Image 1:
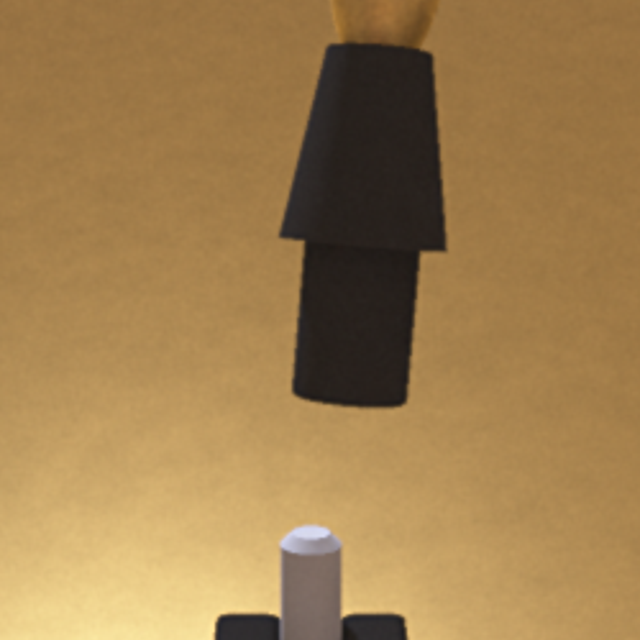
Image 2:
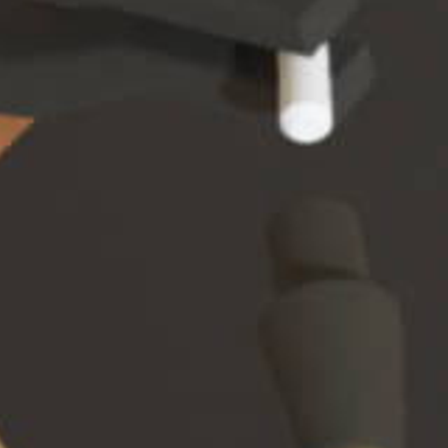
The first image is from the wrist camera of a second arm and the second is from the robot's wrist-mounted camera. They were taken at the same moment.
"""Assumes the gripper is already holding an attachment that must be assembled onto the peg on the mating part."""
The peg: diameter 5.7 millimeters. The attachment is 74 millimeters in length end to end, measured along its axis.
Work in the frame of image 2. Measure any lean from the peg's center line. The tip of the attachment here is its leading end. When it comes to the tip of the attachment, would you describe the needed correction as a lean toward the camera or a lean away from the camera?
Away

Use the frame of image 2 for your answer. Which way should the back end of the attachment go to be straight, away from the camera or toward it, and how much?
Toward the camera, 4 degrees.

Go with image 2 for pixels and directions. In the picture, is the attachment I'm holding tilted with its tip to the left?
Yes

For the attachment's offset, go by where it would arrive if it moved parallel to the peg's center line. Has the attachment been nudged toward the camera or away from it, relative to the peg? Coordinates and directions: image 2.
Away from it

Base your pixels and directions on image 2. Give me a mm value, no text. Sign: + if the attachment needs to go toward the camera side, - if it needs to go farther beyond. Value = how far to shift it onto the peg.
3

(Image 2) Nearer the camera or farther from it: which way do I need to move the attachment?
Nearer the camera.
